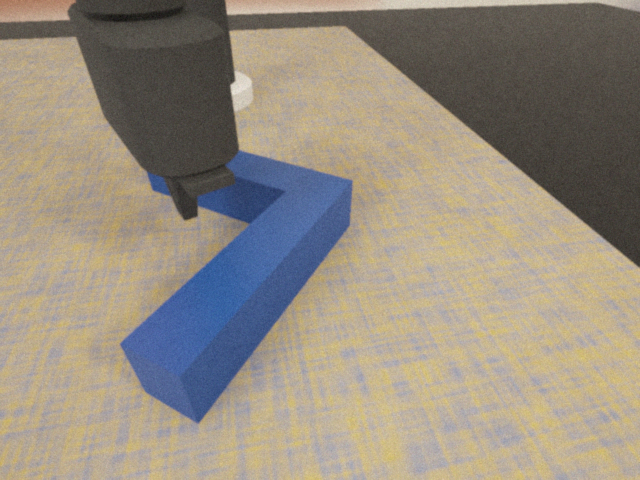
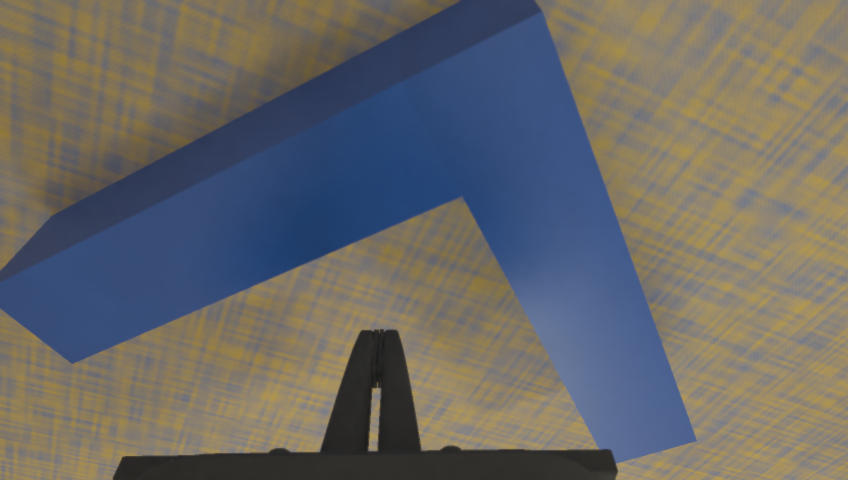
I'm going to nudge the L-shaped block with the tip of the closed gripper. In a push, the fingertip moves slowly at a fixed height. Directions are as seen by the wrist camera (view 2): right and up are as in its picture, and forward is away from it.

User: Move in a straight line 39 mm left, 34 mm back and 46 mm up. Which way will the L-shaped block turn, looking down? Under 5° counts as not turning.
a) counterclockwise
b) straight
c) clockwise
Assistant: c

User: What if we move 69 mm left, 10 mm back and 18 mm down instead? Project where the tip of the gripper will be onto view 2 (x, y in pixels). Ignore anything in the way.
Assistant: [117, 412]
